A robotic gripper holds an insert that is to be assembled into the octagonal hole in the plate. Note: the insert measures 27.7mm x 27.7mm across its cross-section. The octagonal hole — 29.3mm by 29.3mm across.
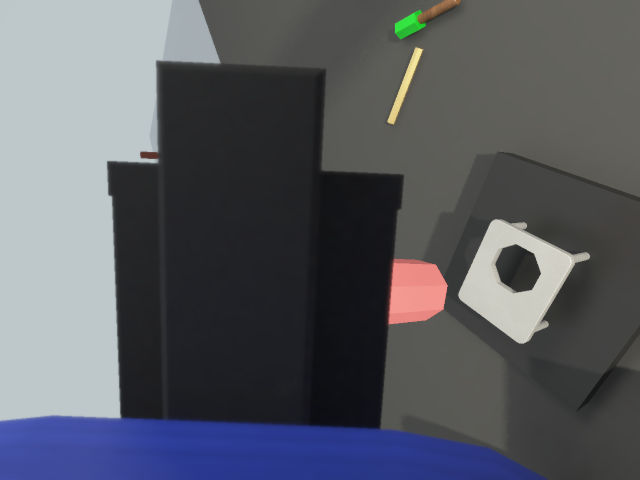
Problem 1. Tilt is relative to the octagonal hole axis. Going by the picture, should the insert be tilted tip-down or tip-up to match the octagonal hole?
tip-up
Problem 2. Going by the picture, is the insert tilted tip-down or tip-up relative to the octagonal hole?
tip-down
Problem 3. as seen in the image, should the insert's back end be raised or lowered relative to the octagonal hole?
it should be lowered.
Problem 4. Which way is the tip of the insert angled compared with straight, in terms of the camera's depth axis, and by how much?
Away from the camera, 5°
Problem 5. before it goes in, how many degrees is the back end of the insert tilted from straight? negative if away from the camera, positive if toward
+5°
